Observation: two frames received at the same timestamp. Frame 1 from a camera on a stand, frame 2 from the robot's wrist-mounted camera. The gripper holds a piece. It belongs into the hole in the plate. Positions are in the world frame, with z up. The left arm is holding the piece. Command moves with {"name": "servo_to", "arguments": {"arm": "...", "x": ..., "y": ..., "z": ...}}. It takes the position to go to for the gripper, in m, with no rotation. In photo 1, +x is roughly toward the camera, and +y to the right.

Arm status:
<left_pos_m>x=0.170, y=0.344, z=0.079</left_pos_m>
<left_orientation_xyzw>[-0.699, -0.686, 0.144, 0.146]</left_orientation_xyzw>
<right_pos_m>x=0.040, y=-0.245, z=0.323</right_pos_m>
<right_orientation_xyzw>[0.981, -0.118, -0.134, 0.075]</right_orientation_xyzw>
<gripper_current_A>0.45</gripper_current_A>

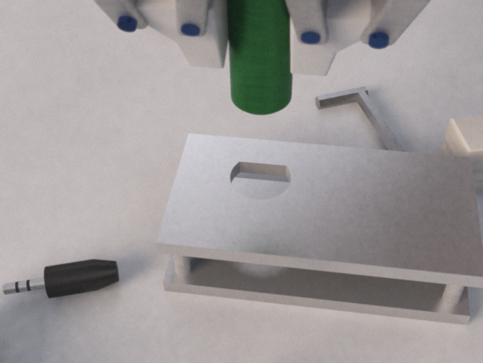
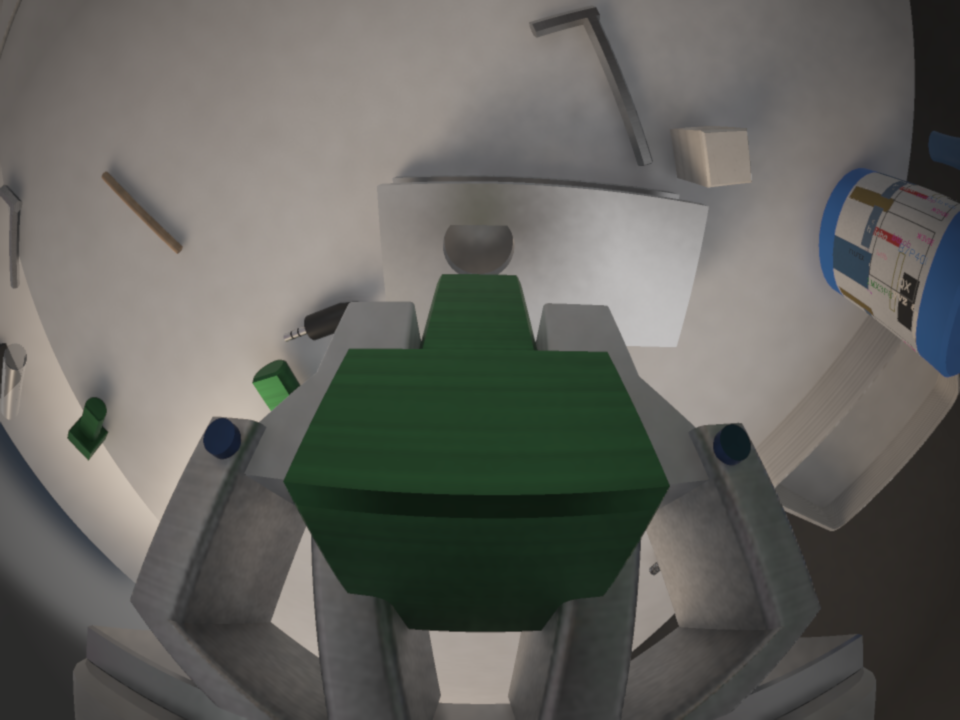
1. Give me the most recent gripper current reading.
0.45 A
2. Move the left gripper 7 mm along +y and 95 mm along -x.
{"name": "servo_to", "arguments": {"arm": "left", "x": 0.075, "y": 0.351, "z": 0.079}}
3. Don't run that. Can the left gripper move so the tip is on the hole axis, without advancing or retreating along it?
{"name": "servo_to", "arguments": {"arm": "left", "x": 0.169, "y": 0.344, "z": 0.079}}
